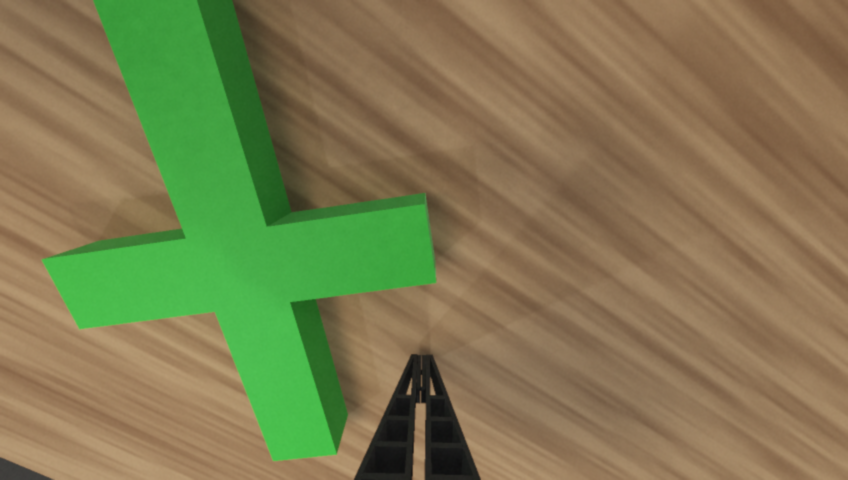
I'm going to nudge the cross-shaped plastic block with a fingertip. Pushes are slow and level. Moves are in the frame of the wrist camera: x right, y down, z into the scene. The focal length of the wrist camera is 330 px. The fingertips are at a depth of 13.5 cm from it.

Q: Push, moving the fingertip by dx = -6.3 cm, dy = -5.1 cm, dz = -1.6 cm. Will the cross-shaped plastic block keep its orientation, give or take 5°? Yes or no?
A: Yes
